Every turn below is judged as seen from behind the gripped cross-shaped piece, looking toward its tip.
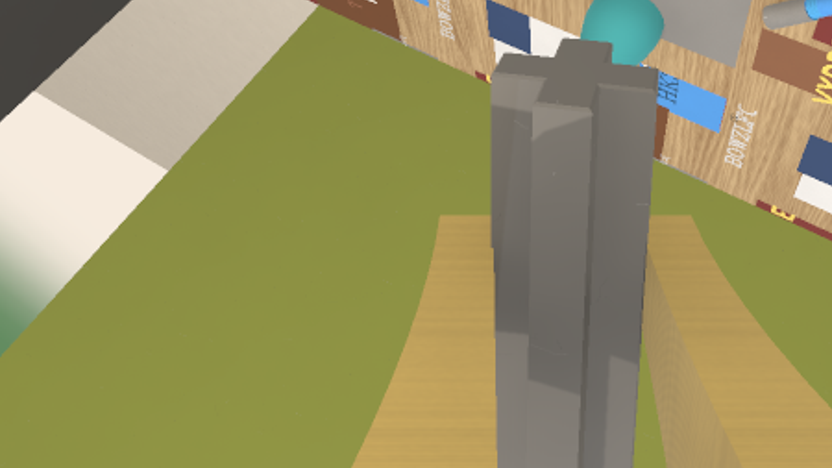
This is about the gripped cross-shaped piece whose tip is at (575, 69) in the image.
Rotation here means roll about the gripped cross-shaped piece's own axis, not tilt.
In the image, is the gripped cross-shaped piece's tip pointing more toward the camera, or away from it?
Toward

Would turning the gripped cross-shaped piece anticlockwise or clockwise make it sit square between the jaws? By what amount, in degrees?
Clockwise, 14 degrees

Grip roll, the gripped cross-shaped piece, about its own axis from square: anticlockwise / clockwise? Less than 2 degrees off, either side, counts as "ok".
Anticlockwise
